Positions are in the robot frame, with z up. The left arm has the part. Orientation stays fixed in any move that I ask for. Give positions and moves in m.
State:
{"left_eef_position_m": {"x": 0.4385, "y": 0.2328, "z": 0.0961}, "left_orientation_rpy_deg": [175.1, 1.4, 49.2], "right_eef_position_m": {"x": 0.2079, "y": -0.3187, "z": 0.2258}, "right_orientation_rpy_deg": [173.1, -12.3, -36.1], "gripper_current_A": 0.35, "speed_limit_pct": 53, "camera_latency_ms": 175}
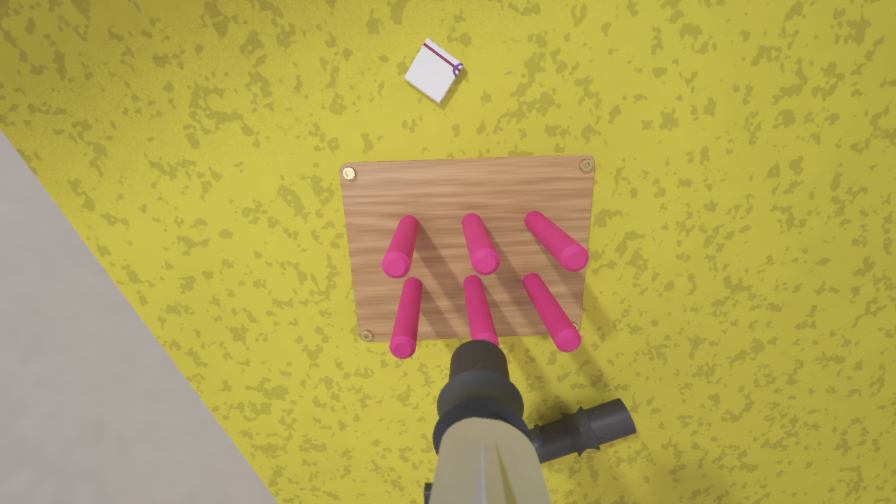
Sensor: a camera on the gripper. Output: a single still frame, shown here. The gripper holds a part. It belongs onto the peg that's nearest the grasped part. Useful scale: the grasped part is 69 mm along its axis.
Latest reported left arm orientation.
[175.1, 1.4, 49.2]
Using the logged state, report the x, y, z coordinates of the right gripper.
{"x": 0.2079, "y": -0.3187, "z": 0.2258}
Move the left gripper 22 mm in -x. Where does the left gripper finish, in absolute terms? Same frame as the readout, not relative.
{"x": 0.4165, "y": 0.2328, "z": 0.0961}
